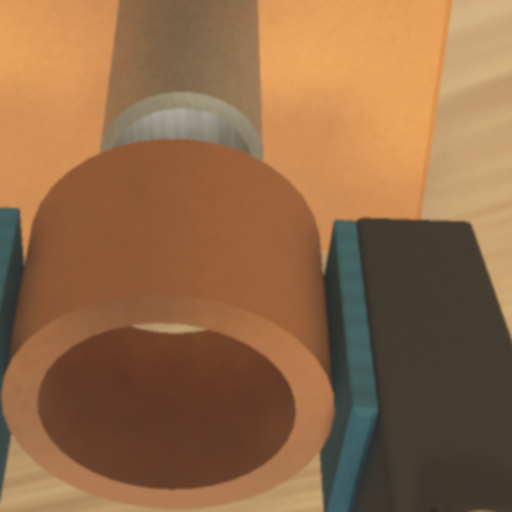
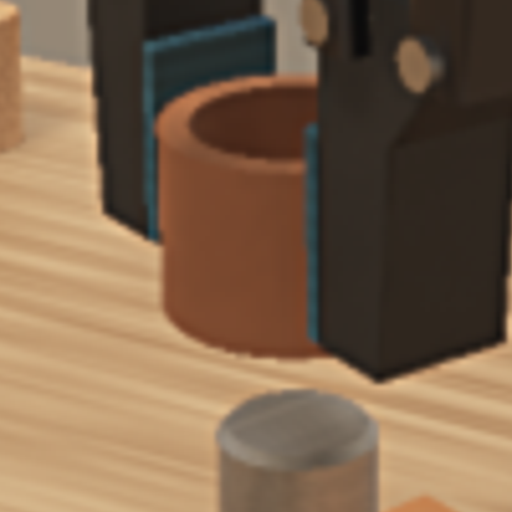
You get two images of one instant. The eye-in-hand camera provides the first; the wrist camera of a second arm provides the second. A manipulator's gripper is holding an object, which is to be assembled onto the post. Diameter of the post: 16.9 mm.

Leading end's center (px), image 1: (172, 254)
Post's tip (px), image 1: (180, 167)
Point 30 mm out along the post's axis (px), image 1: (169, 387)
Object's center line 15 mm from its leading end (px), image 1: (166, 372)
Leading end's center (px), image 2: (296, 302)
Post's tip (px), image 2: (297, 421)
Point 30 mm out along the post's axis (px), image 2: (294, 149)
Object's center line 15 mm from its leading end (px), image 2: (294, 164)
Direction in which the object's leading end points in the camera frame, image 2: [0.01, 0.96, 0.28]
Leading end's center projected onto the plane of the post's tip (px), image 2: (297, 422)
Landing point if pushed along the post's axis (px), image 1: (177, 166)
